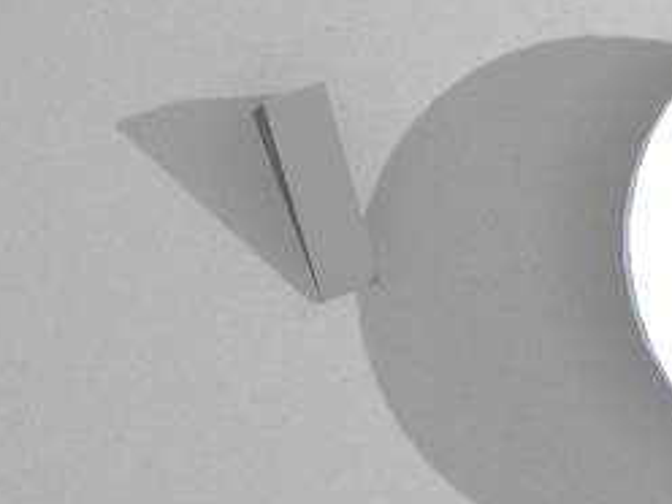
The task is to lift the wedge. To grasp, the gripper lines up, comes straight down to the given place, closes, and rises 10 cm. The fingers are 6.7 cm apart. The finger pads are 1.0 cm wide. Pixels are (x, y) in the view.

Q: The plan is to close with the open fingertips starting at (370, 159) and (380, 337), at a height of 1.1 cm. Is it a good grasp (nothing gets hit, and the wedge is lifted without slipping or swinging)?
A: No
